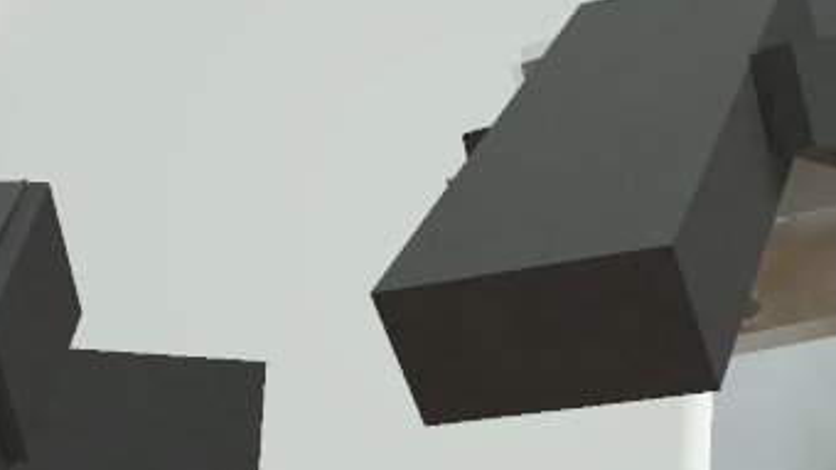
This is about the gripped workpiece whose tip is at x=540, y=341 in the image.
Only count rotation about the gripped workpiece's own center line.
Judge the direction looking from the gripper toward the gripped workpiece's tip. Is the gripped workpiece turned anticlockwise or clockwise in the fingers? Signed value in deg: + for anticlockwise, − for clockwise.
4

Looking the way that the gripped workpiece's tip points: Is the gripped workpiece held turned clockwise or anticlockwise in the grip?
anticlockwise

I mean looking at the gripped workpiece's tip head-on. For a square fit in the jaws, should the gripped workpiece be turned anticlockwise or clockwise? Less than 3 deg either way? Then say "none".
anticlockwise

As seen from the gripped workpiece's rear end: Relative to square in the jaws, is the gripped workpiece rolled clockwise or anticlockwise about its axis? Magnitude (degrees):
anticlockwise, 4 deg
